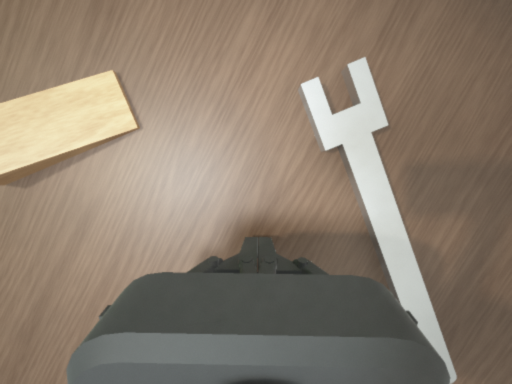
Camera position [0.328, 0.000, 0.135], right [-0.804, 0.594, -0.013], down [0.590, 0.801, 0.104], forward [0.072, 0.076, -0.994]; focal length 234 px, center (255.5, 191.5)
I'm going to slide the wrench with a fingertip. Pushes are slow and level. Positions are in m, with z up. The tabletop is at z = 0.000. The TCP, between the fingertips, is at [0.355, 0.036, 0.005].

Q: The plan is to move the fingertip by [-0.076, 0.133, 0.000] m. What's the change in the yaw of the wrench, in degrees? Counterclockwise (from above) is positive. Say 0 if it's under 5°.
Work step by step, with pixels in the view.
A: The push goes from [258, 246] to [494, 348].
In the view, it goes mostly right.
The center of mass is at [383, 222].
The push's line passes below the center of mass.
Pushing right, below the center of mass, turns it counterclockwise.
Answer: 20
